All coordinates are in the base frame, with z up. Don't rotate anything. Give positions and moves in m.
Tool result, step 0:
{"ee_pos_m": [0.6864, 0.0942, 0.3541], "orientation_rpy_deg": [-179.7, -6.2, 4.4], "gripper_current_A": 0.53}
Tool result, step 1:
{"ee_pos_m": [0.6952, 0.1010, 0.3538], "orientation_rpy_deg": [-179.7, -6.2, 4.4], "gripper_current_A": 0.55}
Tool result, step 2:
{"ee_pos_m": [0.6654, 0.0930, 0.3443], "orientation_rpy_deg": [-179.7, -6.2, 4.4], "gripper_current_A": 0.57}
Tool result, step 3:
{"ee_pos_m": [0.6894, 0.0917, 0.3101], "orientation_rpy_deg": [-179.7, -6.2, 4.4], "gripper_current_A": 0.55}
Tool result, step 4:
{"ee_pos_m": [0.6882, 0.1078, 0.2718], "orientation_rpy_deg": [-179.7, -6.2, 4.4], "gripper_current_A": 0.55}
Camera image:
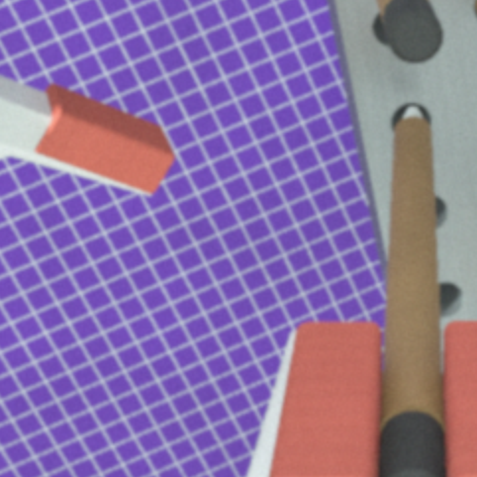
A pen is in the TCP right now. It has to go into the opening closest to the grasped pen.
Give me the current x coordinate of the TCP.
0.6882
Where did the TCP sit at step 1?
[0.6952, 0.1010, 0.3538]
